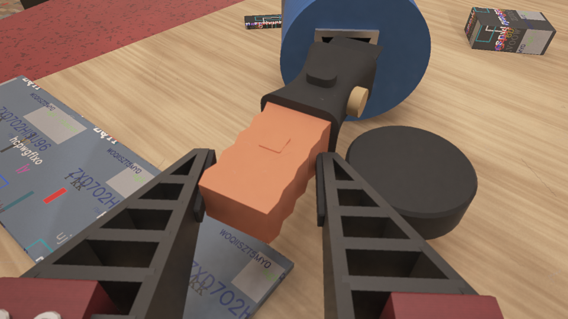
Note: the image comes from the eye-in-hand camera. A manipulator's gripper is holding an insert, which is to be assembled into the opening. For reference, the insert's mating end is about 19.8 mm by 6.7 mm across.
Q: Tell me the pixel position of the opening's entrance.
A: (345, 45)
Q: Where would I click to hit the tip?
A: (358, 48)
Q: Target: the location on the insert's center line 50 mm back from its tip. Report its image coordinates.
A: (304, 120)
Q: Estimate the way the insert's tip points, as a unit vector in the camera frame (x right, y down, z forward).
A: [0.46, -0.64, 0.61]
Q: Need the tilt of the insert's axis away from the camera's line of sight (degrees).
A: 31.8°
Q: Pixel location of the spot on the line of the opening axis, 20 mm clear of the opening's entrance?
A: (349, 70)
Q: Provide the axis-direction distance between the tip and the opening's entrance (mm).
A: 5 mm
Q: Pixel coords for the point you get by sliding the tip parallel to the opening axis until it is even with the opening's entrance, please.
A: (356, 41)
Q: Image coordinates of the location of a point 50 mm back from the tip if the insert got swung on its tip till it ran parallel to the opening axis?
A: (376, 128)
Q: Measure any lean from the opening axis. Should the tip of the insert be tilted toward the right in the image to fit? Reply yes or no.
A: no
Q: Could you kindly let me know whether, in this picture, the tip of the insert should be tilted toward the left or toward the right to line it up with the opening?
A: The tip should be tilted toward the left.
